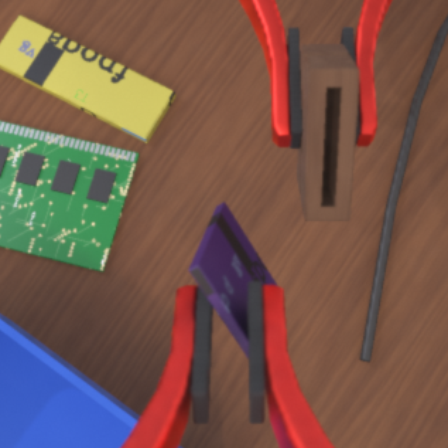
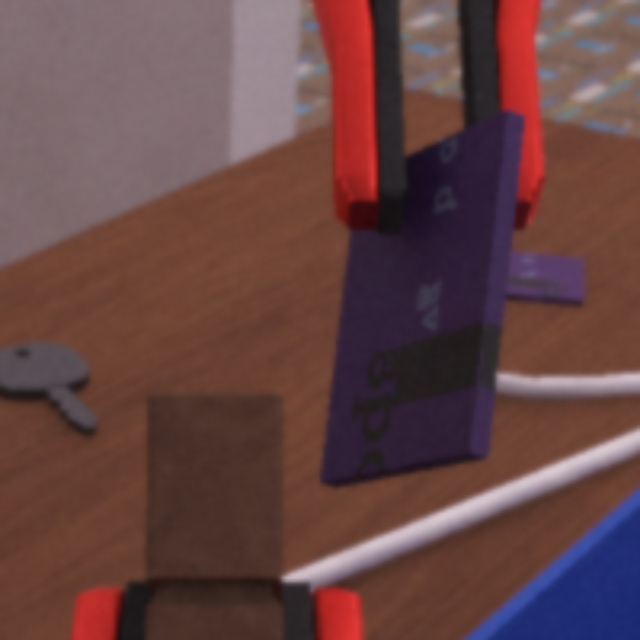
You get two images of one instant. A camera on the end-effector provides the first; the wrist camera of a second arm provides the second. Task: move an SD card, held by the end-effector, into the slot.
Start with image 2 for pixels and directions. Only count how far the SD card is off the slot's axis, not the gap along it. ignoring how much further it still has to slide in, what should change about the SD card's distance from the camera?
make it closer

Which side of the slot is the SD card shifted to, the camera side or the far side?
The far side, 21.9 mm.

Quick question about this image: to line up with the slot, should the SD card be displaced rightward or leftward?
It should be displaced leftward.

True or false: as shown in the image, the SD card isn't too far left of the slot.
True

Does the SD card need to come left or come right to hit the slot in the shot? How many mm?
Left, 15.6 mm

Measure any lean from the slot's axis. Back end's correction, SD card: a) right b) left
b

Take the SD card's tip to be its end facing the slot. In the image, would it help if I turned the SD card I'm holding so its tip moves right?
Yes

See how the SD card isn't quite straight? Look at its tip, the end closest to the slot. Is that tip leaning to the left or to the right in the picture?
Left
